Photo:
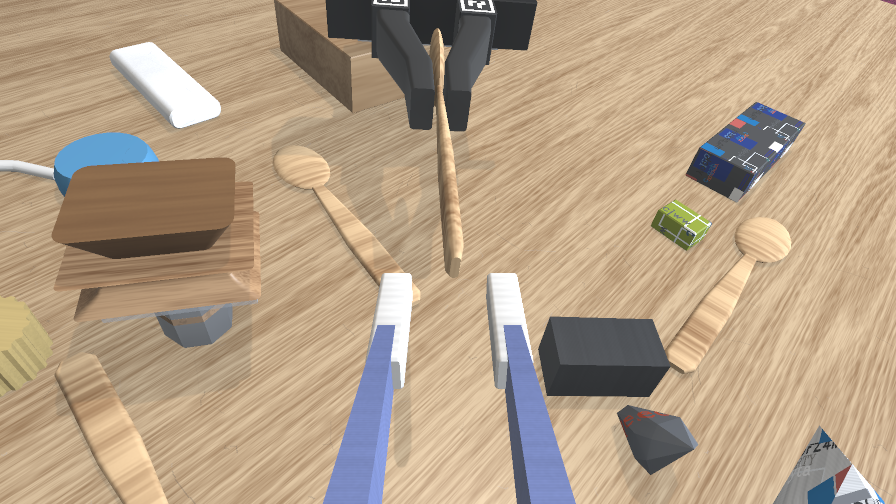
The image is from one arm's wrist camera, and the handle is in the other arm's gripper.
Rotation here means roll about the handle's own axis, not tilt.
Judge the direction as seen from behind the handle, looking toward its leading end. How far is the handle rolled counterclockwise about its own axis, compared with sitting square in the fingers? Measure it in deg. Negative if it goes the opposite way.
0
